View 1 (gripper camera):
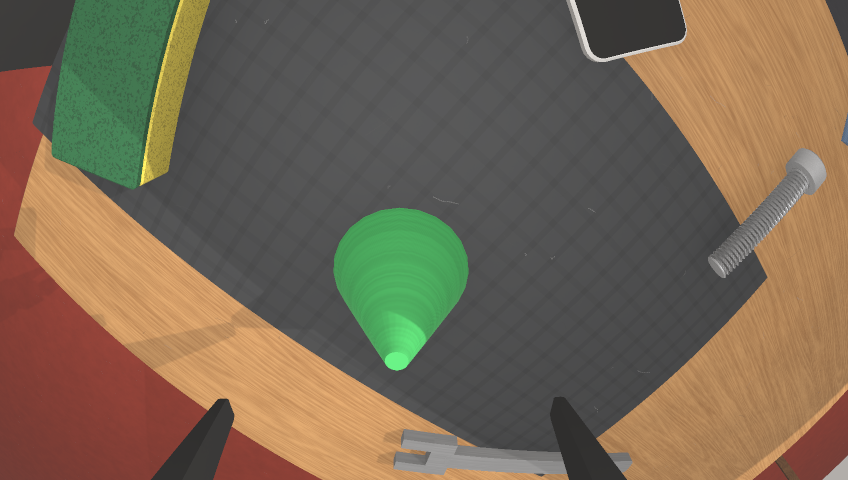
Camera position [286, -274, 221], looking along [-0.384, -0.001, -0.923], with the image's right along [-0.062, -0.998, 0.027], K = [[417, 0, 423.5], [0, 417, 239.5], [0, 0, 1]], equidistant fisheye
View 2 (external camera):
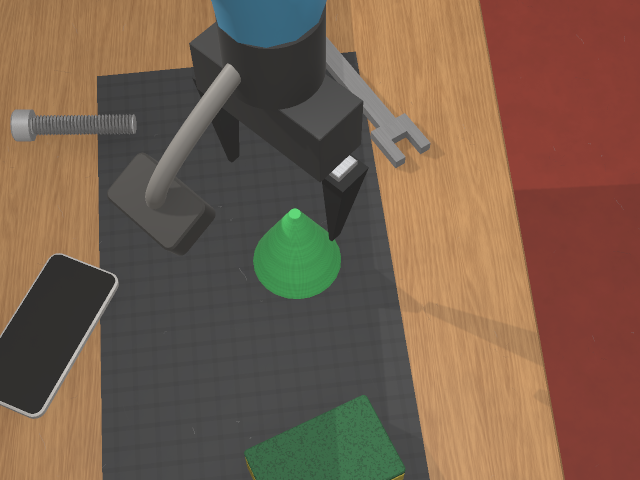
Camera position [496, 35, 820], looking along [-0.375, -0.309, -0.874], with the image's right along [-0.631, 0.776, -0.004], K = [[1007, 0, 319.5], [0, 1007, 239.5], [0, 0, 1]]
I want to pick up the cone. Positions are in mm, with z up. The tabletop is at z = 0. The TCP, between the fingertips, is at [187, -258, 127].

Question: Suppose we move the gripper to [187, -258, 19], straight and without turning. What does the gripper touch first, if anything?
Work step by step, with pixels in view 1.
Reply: Path of the gripper's tip: [387, 414] to [397, 267]
Height above the table: 127 mm to 19 mm
Nothing is in the way.
Answer: Nothing
